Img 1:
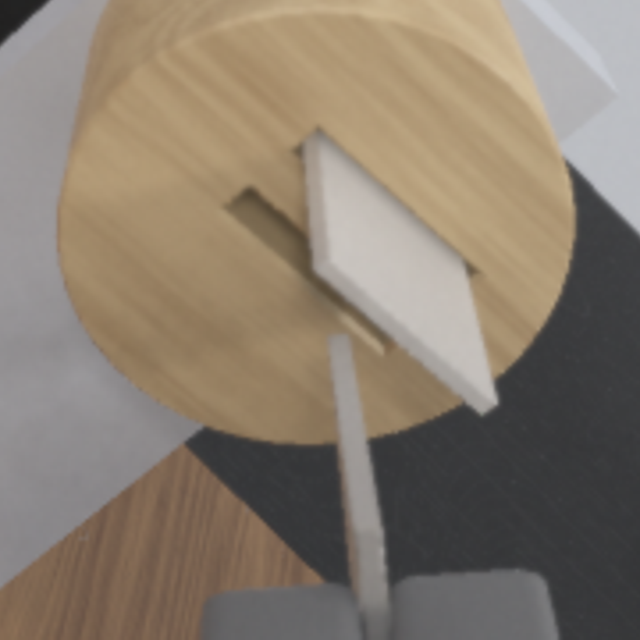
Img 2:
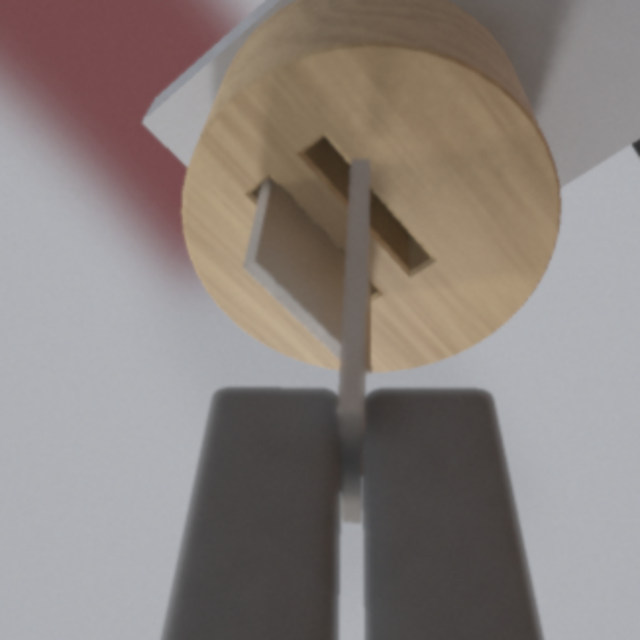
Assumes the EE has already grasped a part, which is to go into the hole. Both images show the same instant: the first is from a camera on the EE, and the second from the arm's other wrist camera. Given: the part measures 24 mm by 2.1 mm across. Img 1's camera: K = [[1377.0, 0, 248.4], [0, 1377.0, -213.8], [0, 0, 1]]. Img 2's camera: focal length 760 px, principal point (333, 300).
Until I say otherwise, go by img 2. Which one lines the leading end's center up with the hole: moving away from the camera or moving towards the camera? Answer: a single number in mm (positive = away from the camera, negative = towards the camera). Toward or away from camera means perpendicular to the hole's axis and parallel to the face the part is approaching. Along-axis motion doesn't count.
7.1
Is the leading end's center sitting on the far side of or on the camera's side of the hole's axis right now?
camera's side
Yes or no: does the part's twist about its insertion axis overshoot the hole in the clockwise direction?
Yes
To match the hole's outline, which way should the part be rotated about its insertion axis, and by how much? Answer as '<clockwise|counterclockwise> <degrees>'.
counterclockwise 39
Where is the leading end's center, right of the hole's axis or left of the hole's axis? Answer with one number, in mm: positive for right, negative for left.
-1.3
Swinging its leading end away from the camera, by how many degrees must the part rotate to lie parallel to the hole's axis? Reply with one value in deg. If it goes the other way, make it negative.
15
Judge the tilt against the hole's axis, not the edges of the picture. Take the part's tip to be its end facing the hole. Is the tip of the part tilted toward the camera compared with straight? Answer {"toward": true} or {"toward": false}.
{"toward": true}
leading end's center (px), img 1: (348, 450)
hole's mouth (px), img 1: (318, 271)
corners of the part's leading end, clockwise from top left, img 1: (326, 334), (348, 332), (370, 564), (349, 566)
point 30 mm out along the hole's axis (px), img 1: (337, 488)
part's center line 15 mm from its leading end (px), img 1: (362, 542)
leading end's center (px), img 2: (360, 233)
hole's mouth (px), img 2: (370, 209)
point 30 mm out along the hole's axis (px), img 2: (371, 338)
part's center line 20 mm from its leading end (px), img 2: (355, 370)
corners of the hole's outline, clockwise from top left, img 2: (302, 154), (324, 137), (431, 260), (410, 273)
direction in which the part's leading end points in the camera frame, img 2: [0.05, -0.78, 0.62]
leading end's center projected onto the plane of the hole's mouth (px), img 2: (360, 165)
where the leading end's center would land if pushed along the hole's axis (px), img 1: (336, 323)
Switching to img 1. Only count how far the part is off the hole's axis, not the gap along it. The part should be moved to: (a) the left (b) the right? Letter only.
a
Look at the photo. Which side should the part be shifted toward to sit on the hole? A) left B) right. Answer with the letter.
A
